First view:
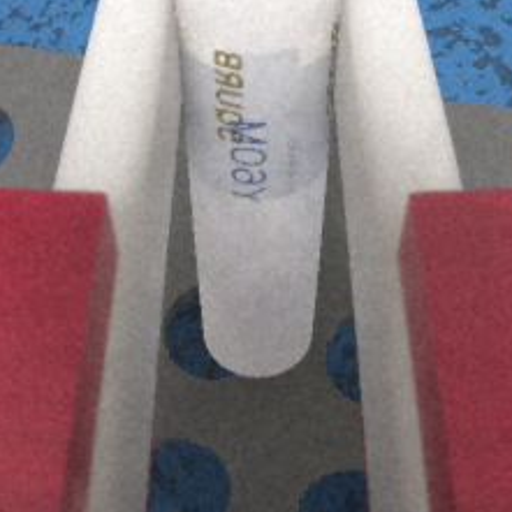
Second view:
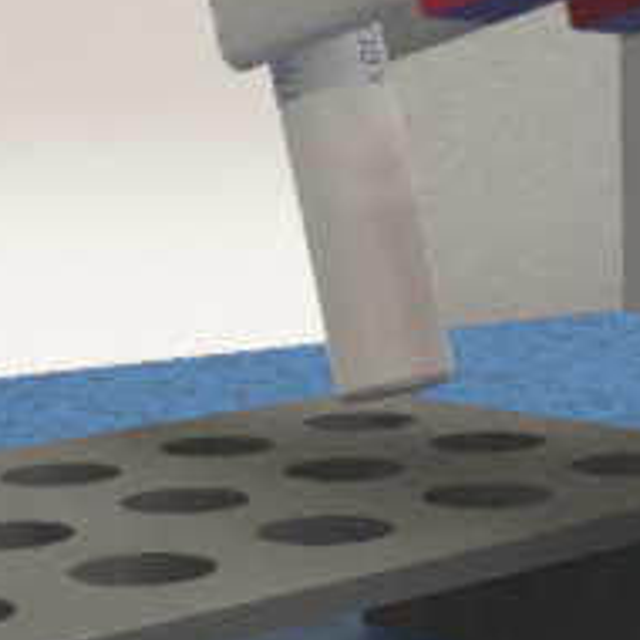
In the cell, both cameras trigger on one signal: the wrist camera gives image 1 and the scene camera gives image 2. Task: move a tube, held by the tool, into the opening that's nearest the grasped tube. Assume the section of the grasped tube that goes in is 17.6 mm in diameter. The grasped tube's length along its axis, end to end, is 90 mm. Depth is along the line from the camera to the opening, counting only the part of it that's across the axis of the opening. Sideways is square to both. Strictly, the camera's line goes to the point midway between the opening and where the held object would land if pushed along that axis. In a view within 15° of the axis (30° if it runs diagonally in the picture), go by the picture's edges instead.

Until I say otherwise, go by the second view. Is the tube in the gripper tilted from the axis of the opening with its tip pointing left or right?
right

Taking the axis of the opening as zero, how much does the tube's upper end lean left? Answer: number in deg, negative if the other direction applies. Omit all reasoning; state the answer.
10

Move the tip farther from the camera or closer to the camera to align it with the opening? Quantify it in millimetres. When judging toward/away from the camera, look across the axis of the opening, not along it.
closer, 5 mm

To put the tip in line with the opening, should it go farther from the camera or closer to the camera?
closer

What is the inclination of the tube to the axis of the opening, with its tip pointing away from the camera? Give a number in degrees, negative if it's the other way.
-13

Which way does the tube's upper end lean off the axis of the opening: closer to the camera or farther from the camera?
farther

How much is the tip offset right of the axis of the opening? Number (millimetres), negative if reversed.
8

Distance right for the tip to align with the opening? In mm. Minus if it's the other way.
-8

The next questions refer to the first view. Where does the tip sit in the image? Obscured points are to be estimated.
(257, 333)

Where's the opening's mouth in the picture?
(212, 330)

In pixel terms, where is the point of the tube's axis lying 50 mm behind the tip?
(257, 114)

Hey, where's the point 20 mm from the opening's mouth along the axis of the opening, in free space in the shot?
(197, 297)

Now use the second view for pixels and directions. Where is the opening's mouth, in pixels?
(344, 469)

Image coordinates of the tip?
(397, 391)

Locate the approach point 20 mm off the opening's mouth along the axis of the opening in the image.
(341, 332)

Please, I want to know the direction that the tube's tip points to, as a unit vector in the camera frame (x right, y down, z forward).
[0.21, 0.97, -0.15]

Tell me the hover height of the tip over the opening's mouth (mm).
10 mm

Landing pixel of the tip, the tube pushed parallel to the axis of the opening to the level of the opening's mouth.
(399, 461)

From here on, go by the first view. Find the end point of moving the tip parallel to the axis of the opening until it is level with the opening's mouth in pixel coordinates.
(262, 348)

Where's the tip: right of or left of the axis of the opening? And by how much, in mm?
right, 7 mm

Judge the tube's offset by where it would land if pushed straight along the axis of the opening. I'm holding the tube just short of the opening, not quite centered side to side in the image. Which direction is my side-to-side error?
Rightward.
